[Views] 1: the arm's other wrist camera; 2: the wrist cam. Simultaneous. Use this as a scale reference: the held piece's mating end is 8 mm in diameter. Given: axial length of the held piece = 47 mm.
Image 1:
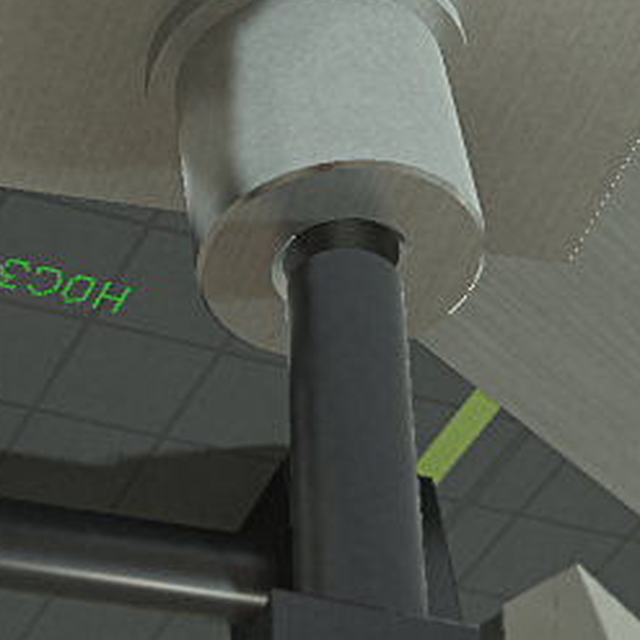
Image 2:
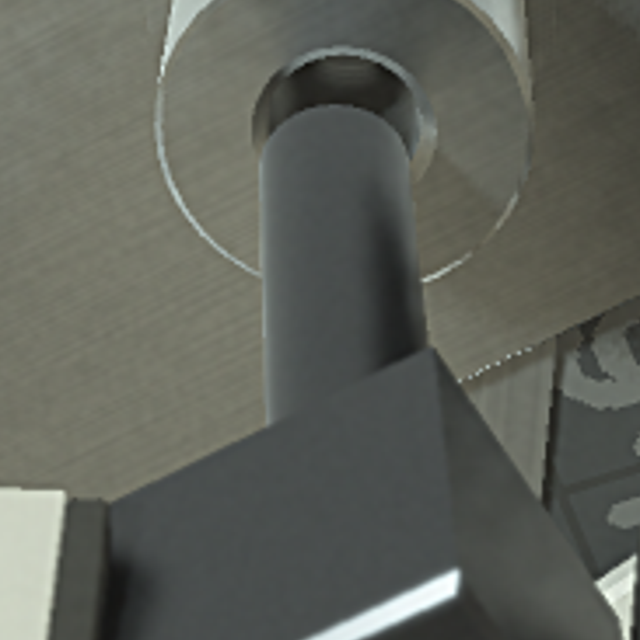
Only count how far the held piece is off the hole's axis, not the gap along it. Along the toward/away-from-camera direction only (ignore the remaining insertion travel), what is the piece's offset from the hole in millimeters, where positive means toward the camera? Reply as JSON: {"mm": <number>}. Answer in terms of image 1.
{"mm": 1.0}

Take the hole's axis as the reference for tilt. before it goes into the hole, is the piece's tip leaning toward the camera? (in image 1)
no

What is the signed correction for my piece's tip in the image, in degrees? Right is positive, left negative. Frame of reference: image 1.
-6°

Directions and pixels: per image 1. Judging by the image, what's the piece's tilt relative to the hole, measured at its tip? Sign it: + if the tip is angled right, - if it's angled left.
6°
